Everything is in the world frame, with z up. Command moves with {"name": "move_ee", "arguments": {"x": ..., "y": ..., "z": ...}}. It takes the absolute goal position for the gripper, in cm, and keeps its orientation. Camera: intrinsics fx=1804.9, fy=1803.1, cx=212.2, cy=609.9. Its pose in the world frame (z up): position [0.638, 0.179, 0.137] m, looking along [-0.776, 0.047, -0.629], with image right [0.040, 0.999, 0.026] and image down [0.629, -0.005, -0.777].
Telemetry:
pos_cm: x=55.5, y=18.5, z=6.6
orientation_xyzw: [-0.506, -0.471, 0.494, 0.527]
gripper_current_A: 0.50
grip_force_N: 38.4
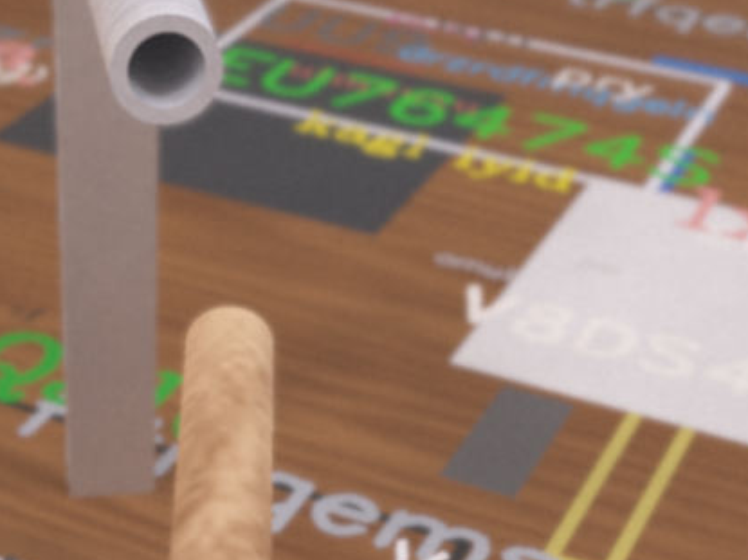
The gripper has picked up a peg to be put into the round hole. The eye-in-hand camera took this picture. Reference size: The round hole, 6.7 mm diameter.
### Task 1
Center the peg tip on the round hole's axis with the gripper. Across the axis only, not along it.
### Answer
{"name": "move_ee", "arguments": {"x": 55.5, "y": 18.4, "z": 7.4}}
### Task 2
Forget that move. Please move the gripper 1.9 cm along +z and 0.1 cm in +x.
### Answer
{"name": "move_ee", "arguments": {"x": 55.6, "y": 18.5, "z": 8.5}}
